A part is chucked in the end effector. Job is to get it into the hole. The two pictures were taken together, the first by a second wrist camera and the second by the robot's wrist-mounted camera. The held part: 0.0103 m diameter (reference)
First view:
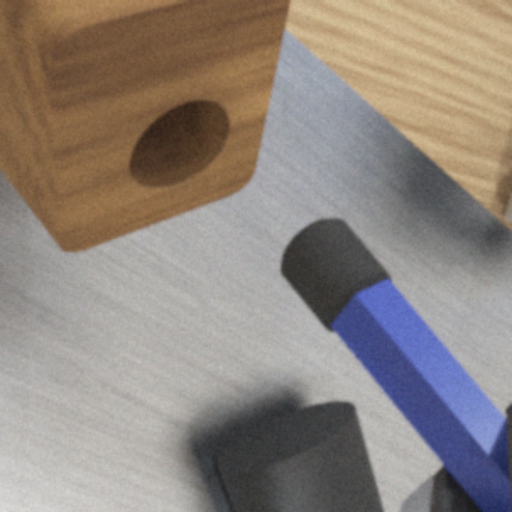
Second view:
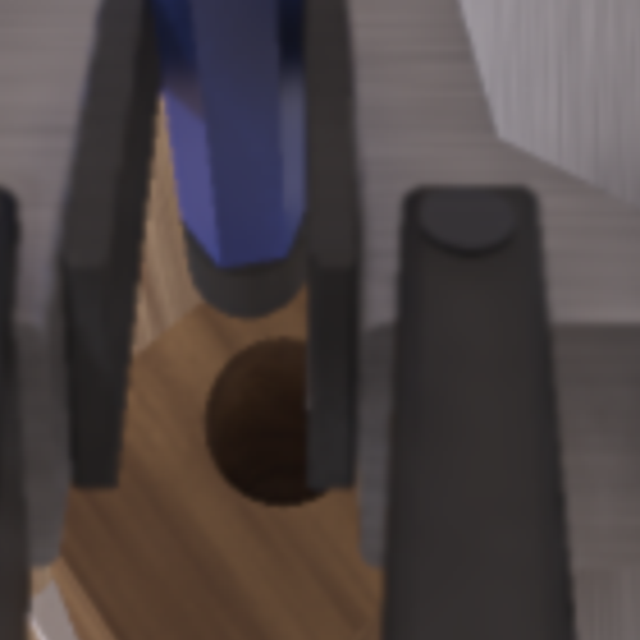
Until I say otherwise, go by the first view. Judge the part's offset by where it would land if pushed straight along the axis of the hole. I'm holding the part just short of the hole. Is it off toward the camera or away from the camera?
It's off away from the camera.
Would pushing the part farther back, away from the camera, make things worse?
Yes
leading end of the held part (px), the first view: x=309, y=243
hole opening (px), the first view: x=180, y=146
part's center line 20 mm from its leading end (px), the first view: x=408, y=363
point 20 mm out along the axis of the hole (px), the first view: x=278, y=268
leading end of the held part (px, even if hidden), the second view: x=249, y=260
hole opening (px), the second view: x=283, y=419
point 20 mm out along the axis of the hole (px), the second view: x=281, y=338
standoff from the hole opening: 17.1 mm
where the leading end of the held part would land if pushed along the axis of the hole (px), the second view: x=253, y=333
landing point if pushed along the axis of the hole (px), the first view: x=229, y=144
